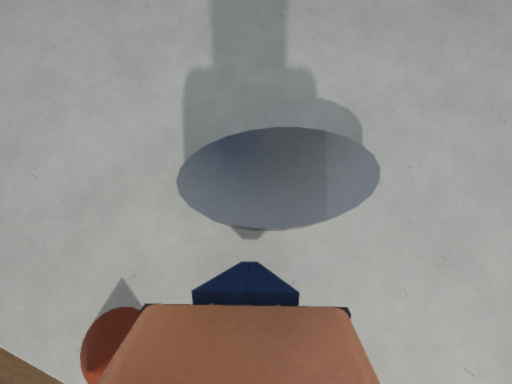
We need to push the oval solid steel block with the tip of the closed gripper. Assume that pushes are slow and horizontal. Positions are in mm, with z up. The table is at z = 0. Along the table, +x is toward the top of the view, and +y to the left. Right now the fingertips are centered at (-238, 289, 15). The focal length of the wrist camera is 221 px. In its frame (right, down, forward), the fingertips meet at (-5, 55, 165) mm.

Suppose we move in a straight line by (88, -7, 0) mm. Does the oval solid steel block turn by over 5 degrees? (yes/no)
yes
